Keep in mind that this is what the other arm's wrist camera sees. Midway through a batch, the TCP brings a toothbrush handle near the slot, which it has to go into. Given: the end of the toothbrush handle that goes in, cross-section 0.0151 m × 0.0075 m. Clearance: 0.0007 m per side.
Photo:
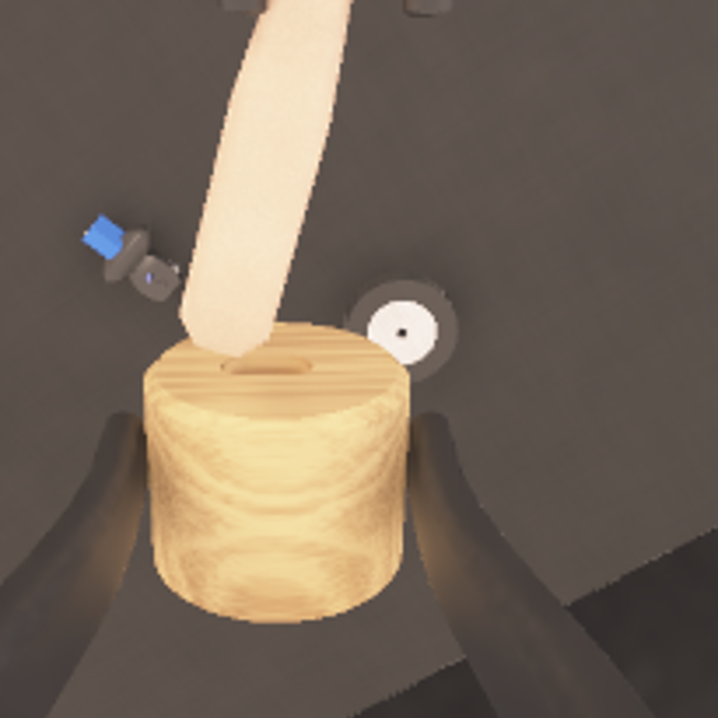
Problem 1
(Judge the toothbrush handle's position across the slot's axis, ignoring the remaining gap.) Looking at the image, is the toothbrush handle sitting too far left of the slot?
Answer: Yes
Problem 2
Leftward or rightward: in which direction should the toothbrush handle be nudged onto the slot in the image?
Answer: Rightward
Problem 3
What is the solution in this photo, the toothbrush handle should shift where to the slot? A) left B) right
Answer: B
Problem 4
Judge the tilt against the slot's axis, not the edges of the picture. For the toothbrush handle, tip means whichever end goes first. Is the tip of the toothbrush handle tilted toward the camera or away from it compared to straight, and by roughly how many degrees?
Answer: Away from the camera, 4.9°
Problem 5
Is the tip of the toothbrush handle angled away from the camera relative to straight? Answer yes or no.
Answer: yes
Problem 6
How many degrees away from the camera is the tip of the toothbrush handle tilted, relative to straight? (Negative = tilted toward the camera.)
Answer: 4.9°
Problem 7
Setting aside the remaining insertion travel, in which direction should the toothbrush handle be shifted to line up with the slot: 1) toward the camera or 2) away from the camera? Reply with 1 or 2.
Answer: 2
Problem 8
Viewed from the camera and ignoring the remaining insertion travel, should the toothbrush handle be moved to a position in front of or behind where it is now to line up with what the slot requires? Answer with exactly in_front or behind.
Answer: behind
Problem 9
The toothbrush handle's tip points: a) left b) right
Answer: a
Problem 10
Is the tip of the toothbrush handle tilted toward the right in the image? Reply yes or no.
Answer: no
